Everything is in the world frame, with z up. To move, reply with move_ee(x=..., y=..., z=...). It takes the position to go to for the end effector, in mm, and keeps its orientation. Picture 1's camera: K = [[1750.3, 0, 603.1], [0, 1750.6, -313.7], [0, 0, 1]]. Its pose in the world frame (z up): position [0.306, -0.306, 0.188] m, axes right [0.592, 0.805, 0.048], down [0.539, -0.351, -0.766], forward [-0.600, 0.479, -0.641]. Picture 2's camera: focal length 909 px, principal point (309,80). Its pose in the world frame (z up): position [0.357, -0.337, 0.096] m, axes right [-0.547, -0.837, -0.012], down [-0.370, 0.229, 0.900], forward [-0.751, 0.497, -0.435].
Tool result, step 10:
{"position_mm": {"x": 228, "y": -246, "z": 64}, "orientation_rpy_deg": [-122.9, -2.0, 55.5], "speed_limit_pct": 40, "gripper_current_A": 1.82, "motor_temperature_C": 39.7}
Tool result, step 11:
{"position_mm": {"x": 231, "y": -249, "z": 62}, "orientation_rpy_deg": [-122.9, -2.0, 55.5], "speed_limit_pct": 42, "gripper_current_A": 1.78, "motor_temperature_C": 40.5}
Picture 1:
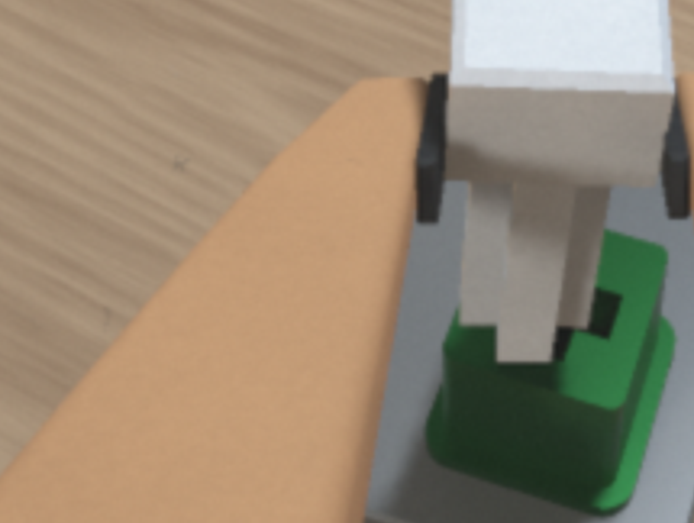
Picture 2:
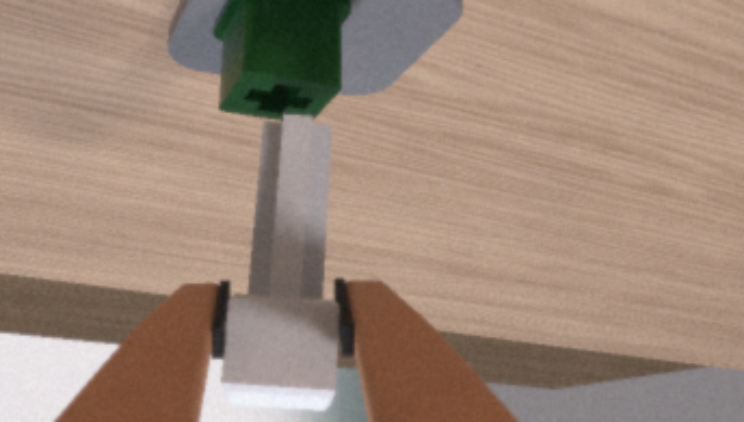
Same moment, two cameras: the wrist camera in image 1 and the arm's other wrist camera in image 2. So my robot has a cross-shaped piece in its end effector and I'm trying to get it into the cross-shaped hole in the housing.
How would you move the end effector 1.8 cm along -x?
move_ee(x=213, y=-249, z=62)
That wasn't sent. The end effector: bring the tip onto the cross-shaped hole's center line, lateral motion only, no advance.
move_ee(x=229, y=-243, z=62)
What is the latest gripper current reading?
1.78 A
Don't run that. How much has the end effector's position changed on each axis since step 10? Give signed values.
{"x": 3, "y": -3, "z": -2}
